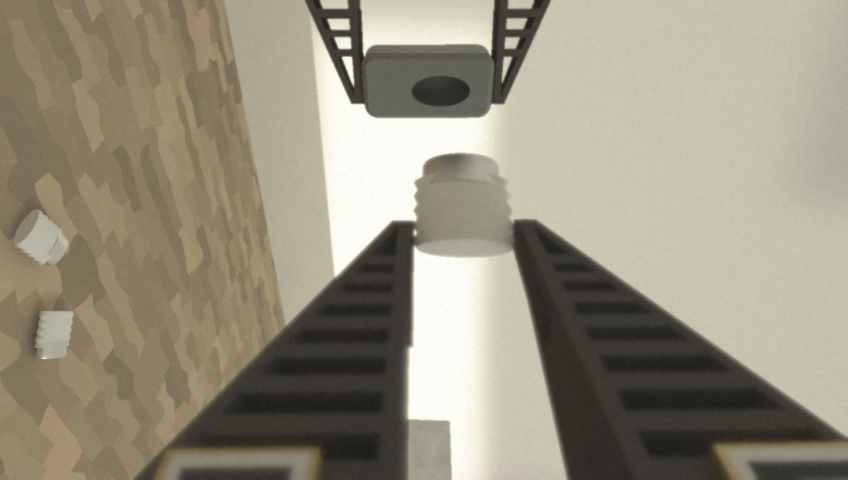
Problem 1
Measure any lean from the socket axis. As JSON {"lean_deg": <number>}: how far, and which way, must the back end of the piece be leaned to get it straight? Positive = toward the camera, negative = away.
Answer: {"lean_deg": 21}
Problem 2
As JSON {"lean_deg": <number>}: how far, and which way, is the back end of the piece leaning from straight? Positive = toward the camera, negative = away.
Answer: {"lean_deg": -21}
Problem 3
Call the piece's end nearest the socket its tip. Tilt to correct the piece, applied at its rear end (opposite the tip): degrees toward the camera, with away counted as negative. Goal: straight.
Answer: 21°
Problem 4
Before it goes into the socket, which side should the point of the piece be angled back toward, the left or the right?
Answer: It should be angled back toward the left.
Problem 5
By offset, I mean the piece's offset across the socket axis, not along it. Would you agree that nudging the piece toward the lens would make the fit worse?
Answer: Yes
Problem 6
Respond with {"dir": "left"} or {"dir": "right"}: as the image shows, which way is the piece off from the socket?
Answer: {"dir": "right"}
